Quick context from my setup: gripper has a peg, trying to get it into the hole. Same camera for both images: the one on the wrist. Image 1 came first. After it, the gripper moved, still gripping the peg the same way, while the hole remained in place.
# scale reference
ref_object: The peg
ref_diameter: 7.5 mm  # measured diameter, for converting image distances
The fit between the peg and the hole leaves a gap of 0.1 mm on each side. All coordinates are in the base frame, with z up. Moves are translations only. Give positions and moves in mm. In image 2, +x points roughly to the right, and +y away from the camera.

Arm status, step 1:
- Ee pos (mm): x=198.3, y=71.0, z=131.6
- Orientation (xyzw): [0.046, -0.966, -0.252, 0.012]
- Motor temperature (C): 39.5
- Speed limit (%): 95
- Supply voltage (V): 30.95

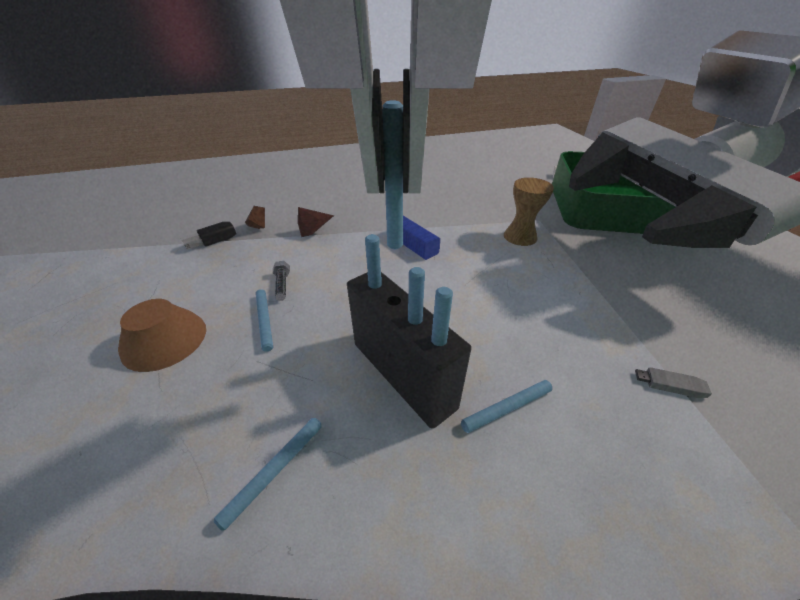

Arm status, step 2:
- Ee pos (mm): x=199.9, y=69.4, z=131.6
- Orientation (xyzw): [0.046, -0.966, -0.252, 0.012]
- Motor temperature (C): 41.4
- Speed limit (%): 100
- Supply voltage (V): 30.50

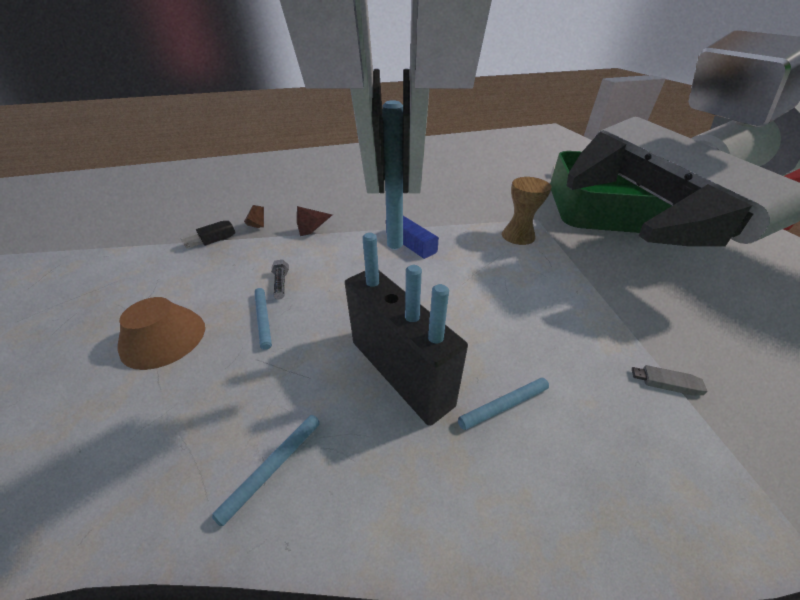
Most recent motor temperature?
41.4 C
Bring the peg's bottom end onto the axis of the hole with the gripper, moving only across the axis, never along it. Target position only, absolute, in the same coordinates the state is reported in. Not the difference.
x=197.2, y=71.5, z=131.6
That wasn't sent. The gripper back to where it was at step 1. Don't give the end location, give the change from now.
x=-1.6, y=1.6, z=0.0
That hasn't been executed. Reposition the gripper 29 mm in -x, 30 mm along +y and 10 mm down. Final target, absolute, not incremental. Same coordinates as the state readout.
x=170.9, y=99.4, z=121.6
